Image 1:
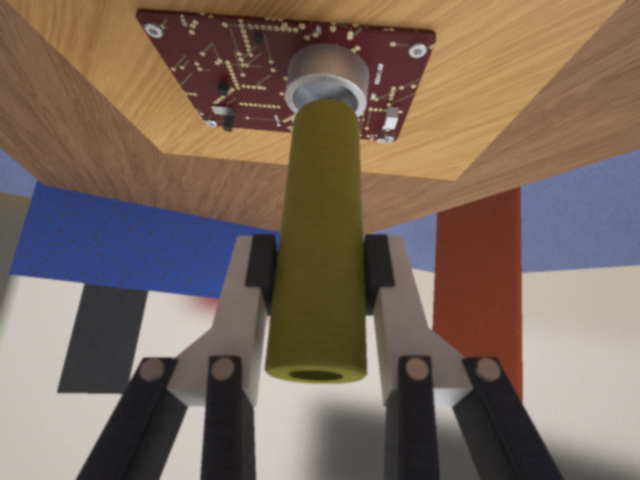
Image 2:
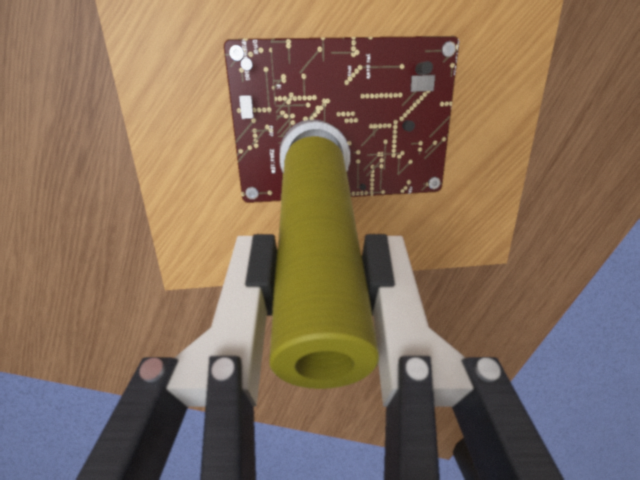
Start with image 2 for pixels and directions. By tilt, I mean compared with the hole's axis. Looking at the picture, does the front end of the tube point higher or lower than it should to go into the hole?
higher
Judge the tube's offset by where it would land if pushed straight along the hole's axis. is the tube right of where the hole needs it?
no
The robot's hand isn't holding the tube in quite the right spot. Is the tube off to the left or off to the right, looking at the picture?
It's off to the left.
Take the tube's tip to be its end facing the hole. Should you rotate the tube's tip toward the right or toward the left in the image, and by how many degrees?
Toward the left, 4°
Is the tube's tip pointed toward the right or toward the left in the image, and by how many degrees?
Toward the right, 4°
